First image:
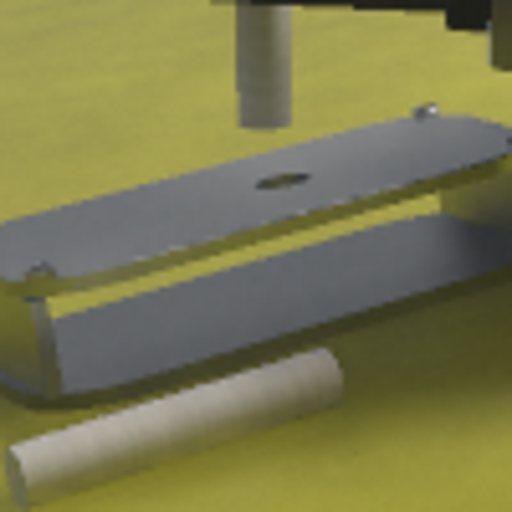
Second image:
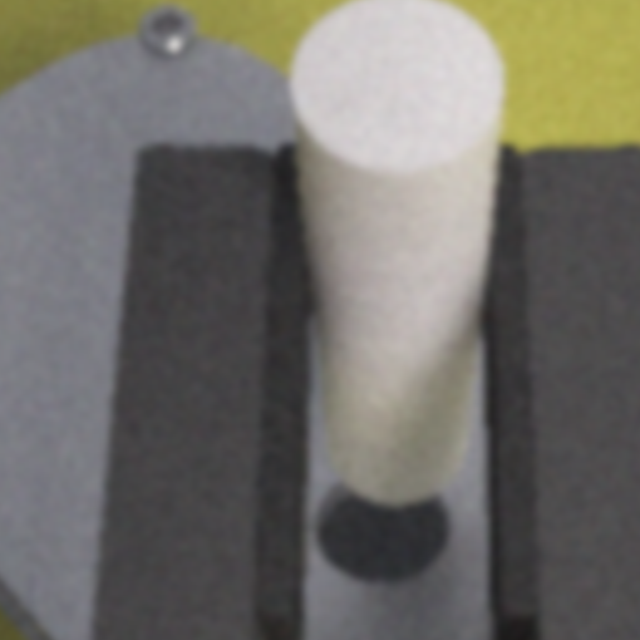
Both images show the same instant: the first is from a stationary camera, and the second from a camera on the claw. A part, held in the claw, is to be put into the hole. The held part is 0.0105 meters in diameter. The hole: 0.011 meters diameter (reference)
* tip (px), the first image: (264, 124)
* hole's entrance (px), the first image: (281, 181)
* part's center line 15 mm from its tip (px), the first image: (264, 48)
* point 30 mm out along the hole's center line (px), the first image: (255, 32)
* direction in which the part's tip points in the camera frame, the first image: [-0.03, 0.99, 0.17]
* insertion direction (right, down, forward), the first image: [0.12, 0.97, 0.21]
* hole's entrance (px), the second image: (382, 524)
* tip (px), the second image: (397, 441)
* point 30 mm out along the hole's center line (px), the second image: (350, 346)
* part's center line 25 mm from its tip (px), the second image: (397, 318)
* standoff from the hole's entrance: 11.2 mm
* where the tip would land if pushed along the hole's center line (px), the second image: (406, 501)
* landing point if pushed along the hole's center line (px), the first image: (274, 179)

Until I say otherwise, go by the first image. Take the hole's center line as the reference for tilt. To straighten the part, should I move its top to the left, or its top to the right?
Top to the left

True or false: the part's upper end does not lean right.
false

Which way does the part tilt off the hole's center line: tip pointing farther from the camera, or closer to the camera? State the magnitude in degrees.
0 degrees

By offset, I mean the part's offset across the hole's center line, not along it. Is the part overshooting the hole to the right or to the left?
left

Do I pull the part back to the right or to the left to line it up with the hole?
right

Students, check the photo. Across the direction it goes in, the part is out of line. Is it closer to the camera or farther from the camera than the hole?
Farther

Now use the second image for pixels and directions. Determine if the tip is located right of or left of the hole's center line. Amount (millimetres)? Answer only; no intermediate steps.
2.2 mm right

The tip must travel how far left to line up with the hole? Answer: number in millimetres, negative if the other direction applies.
2.2
